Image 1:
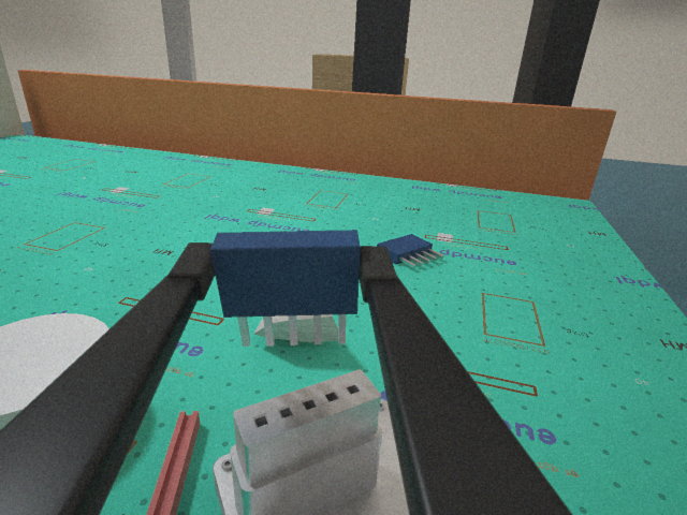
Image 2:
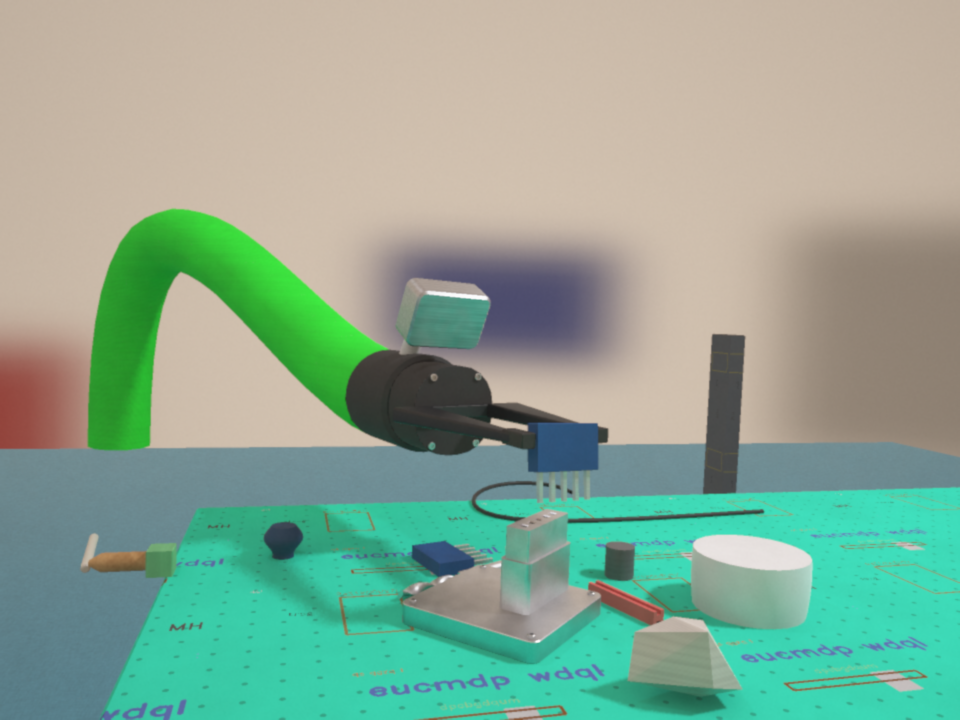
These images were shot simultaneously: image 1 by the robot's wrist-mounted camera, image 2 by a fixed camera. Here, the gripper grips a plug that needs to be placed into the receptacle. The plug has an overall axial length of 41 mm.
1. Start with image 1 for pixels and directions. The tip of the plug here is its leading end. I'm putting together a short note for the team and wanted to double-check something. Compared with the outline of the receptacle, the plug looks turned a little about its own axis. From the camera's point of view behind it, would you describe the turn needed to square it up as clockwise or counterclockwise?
Counterclockwise
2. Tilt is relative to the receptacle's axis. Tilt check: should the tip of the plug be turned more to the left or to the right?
left
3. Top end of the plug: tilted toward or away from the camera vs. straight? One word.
toward
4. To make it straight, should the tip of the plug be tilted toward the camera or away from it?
The tip should be tilted 7.8° toward the camera.
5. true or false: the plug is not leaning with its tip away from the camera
false
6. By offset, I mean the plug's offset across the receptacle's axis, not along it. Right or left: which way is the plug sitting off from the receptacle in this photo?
left
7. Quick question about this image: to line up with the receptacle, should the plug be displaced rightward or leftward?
It should be displaced rightward.
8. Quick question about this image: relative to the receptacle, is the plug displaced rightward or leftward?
It's displaced leftward.
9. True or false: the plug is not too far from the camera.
False
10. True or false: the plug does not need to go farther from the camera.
True
